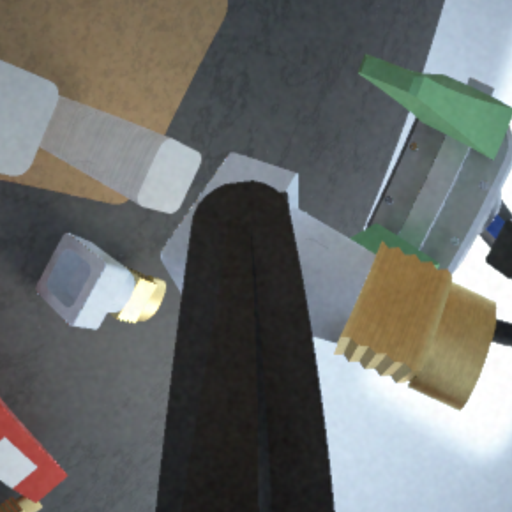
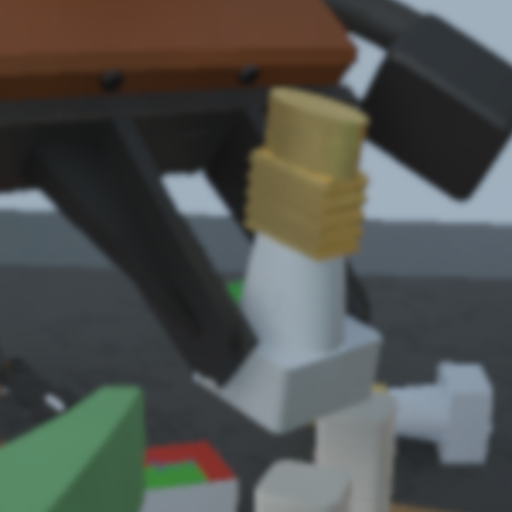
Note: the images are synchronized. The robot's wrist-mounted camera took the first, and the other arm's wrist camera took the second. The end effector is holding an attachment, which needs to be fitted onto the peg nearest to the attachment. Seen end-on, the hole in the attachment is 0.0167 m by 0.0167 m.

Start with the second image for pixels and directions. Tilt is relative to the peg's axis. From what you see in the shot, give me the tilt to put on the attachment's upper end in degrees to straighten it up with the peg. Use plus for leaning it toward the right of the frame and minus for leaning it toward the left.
-4.1°

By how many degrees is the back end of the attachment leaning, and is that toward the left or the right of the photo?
4.1°, toward the right.

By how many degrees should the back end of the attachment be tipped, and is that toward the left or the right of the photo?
4.1°, toward the left.

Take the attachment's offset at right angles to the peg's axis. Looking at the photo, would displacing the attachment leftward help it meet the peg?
No

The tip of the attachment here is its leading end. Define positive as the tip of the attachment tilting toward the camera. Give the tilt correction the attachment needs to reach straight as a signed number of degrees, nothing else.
7.7

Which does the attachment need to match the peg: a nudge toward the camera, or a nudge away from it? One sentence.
It needs a nudge toward the camera.

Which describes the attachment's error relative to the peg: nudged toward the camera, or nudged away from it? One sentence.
It's nudged away from the camera.

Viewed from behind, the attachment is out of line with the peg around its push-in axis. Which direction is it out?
Clockwise
